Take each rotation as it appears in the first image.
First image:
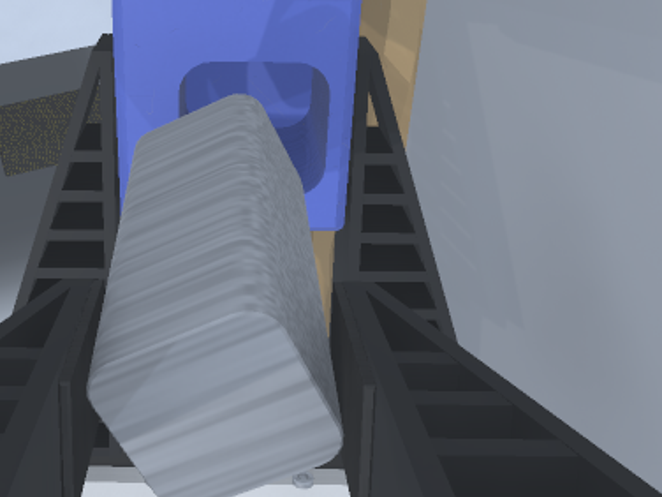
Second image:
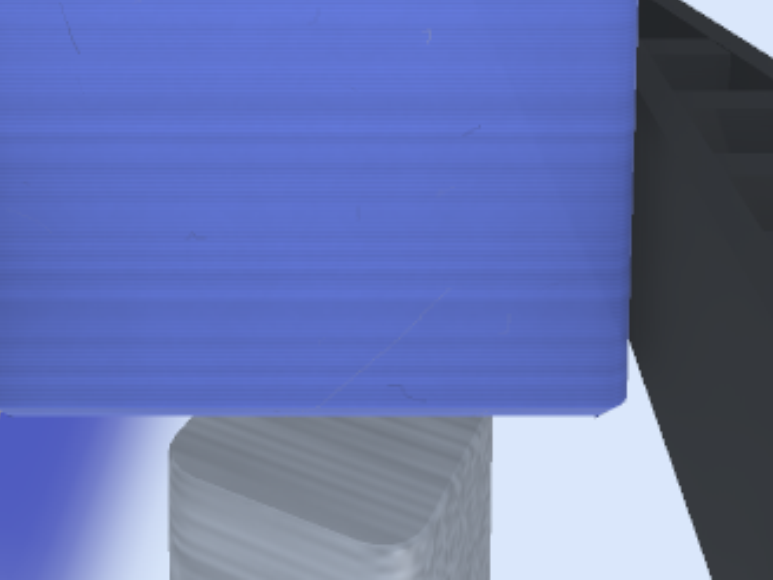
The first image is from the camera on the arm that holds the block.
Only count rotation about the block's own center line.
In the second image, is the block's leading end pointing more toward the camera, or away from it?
toward

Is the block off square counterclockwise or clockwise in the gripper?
counterclockwise

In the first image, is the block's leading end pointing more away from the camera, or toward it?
away
